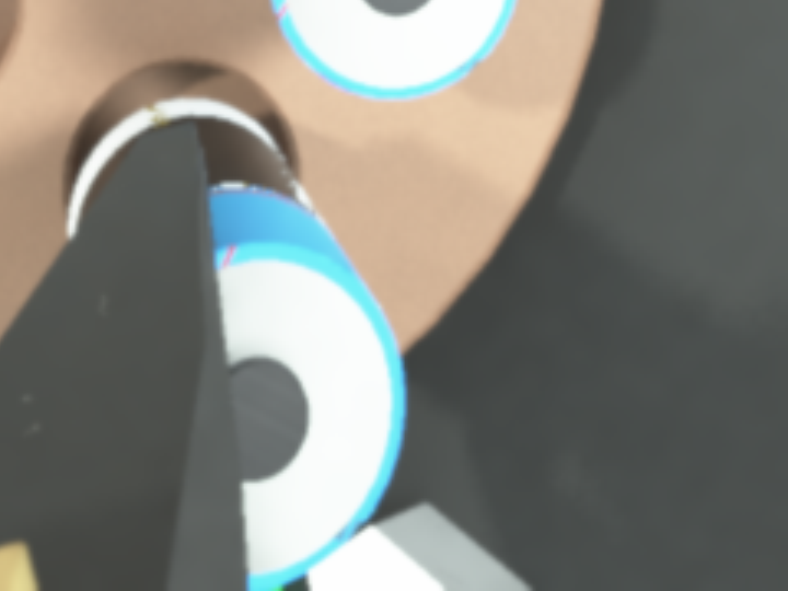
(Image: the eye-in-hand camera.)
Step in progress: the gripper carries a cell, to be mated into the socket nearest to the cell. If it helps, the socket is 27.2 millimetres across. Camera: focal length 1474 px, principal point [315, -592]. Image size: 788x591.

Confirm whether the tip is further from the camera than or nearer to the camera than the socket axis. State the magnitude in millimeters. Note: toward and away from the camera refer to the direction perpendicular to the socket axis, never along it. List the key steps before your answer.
Tip at [182, 218], socket at [182, 180]
Gap along the axis ≈ 9.6 mm
Pushed straight in, it lands at [181, 183]
Its miss has a component of 2.9 px further from the camera
Scale that way ≈ 8.55 px/mm
Offset = 2.9 / 8.55 = 0.3 mm
So: 0.3 mm further
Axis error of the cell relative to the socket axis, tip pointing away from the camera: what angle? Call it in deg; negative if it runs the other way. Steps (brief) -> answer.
Tip at [182, 218]
50 mm back along its center line: [254, 415]
If it were straight, that would be at [189, 490]
The difference has a component of 64.8 px nearer to the camera
At about 12.84 px/mm, that's 64.8 / 12.84 = 5.0 mm
Its tail end leans asin(5.0 / 50) = 6° that way, so its tip points further from the camera
So: 6
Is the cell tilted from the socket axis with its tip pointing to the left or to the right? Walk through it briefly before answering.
Tip at [182, 218]
50 mm back along its center line: [254, 415]
If it were straight, that would be at [189, 490]
The difference has a component of 67.6 px to the right
At about 12.16 px/mm, that's 67.6 / 12.16 = 5.6 mm
Its tail end leans asin(5.6 / 50) = 6° that way, so its tip points to the left
So: Left
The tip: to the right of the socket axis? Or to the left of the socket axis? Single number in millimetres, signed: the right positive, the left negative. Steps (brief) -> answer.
Tip at [182, 218], socket at [182, 180]
Gap along the axis ≈ 9.6 mm
Pushed straight in, it lands at [181, 183]
Its miss has a component of 0.9 px to the left
Scale that way ≈ 8.24 px/mm
Offset = 0.9 / 8.24 = 0.1 mm
So: -0.1
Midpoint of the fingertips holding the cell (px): [221, 319]
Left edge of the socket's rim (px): [70, 189]
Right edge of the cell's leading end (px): [292, 205]
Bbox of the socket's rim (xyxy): [70, 66, 292, 297]
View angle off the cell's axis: 18°
